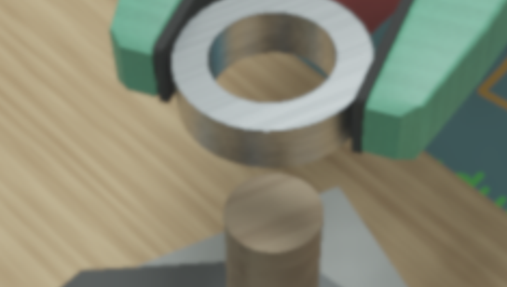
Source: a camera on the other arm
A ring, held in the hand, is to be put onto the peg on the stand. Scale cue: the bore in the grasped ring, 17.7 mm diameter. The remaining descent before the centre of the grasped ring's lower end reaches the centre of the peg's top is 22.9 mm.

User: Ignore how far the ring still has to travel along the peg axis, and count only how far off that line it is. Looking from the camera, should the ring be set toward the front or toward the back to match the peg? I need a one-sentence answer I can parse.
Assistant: It should be set toward the front.

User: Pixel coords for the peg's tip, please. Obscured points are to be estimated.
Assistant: (273, 212)

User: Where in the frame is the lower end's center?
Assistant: (272, 97)

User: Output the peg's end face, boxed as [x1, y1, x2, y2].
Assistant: [223, 173, 323, 252]

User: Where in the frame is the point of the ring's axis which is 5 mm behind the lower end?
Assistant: (272, 70)

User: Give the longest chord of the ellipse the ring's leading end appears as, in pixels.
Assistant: 192 px

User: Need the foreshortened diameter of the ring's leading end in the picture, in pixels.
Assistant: 138 px

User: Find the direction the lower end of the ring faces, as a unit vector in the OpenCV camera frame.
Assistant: [0.07, 0.53, 0.84]

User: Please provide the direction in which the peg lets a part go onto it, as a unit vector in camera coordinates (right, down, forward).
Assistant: [0.05, 0.52, 0.85]

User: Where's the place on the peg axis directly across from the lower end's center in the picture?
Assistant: (274, 108)

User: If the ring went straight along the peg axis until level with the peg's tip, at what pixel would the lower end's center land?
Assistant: (271, 201)

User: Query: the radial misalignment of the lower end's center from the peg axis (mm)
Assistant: 2.1 mm
